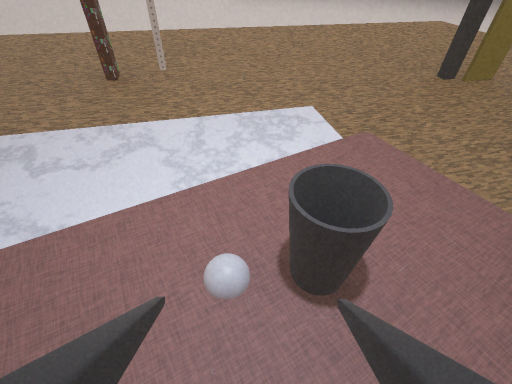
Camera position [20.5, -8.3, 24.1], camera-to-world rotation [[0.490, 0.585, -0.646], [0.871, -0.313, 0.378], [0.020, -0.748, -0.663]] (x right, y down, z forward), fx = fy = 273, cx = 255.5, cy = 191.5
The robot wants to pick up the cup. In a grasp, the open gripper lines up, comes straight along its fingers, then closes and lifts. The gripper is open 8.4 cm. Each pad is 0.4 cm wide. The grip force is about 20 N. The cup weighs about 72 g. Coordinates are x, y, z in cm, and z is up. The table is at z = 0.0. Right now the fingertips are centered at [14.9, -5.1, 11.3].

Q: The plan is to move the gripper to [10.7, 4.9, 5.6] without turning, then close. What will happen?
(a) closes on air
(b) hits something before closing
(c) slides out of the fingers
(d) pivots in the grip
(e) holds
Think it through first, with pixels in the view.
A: Open fingertips: [281, 237] and [378, 238]
Their height above the table: 5.6 cm
Way in: clear.
The fingers overlap it by 4.4 cm from their tips.
Width at the pads: 6.5 cm
Once gripped, the pads press on it about 10° from head-on.
Weight: about 72 g
Center of mass: [325, 238]
The pads can hold that.
Answer: e

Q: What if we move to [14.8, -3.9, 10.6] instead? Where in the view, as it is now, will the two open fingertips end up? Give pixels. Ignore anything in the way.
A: [190, 293] and [350, 296]

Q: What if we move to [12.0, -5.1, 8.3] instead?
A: [161, 284] and [295, 286]
